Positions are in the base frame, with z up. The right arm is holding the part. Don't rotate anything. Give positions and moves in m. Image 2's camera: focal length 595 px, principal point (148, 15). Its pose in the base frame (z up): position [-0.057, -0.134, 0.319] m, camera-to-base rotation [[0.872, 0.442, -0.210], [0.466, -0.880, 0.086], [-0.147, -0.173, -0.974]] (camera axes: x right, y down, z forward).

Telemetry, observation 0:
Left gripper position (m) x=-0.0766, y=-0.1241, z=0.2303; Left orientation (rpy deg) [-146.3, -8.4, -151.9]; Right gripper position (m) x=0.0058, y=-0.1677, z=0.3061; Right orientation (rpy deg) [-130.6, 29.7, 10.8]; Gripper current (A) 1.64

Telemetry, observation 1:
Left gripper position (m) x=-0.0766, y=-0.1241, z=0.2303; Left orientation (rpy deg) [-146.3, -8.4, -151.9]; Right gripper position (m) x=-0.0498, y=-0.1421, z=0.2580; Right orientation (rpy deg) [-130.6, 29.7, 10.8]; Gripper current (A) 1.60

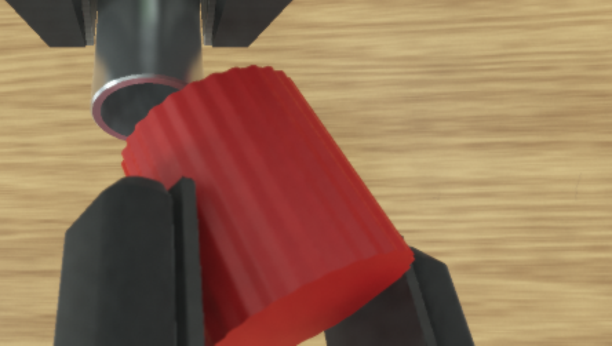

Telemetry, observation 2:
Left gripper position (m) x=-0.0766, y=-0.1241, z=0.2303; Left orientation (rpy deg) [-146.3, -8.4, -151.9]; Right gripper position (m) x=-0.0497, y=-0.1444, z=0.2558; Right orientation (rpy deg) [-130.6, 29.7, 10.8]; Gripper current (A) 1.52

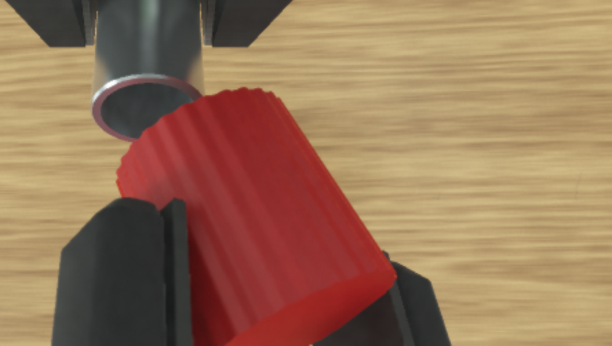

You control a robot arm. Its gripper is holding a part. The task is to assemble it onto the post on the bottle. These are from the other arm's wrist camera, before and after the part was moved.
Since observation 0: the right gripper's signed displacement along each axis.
x=-0.0555, y=0.0233, z=-0.0503
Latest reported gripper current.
1.52 A
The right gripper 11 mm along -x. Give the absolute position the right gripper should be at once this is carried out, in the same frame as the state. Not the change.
x=-0.0607, y=-0.1444, z=0.2558
